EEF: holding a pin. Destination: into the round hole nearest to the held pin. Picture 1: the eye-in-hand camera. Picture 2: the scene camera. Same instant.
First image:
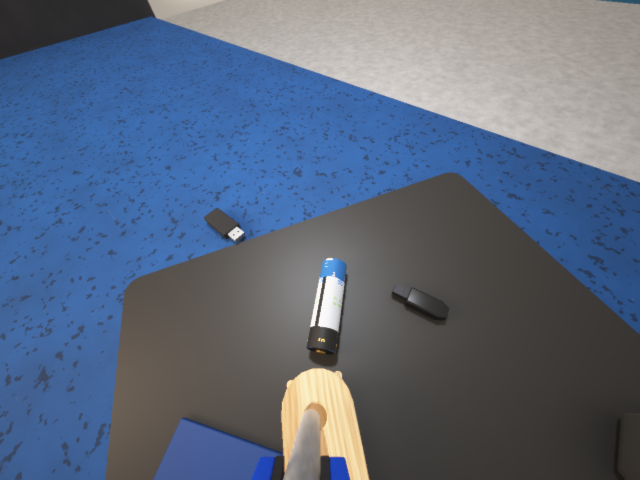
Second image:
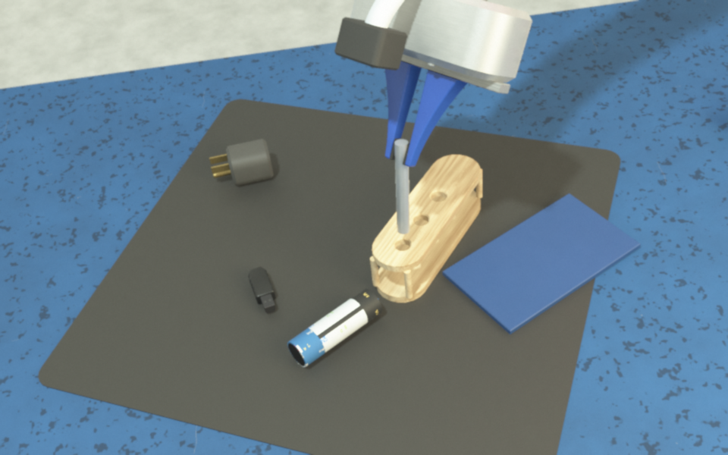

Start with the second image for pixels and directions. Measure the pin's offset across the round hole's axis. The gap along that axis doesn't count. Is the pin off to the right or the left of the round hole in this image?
The right

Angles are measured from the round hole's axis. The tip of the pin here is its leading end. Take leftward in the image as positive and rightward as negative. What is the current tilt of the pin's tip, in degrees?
2.9°

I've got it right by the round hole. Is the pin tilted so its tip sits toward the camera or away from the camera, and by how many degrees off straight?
Tip toward the camera, 8.7°

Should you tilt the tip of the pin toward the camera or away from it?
away
